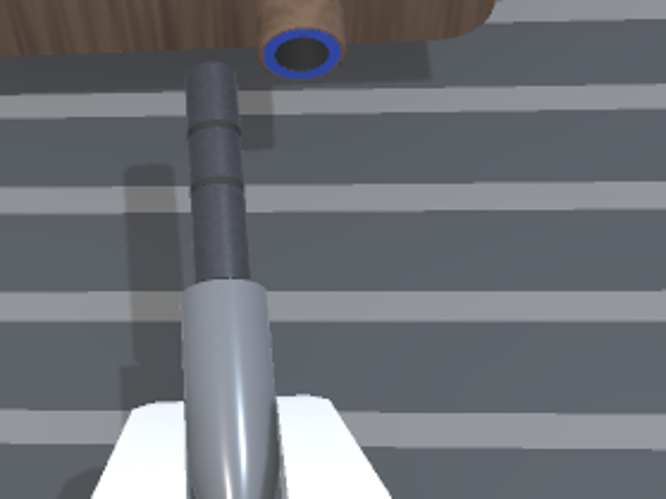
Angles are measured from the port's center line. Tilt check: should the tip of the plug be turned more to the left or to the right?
right

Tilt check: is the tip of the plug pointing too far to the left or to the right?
left

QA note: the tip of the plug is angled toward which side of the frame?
Left

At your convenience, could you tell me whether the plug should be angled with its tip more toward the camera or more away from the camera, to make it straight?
Away

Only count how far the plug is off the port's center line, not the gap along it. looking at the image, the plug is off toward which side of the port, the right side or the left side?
the left side
